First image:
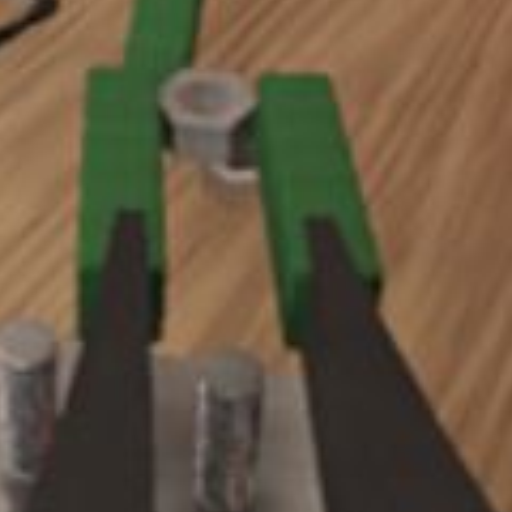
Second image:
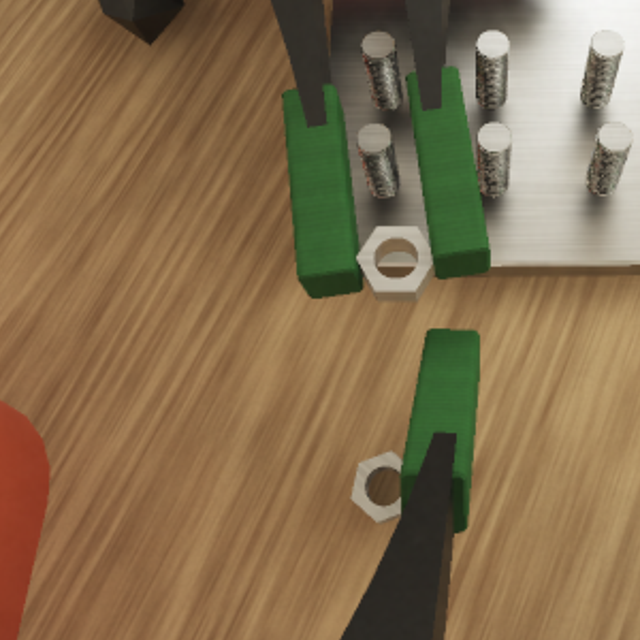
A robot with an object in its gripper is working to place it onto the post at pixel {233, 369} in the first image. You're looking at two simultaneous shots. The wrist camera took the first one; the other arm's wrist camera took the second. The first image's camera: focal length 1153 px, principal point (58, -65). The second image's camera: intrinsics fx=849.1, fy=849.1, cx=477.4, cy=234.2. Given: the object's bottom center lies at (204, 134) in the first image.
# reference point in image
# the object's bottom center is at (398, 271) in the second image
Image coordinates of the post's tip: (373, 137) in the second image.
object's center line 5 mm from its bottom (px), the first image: (205, 107)
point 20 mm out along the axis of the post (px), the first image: (243, 249)
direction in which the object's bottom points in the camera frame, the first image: [0.05, 0.87, 0.49]
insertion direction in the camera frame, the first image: [0.02, 0.87, 0.49]
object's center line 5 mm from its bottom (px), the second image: (396, 261)
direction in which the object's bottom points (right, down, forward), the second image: [-0.03, 0.40, 0.92]
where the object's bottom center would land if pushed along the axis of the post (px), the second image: (401, 285)
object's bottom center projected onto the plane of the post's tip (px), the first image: (202, 180)
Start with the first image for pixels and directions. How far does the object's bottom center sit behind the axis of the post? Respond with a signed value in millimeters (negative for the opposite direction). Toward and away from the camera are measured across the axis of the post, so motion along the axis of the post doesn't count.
+34
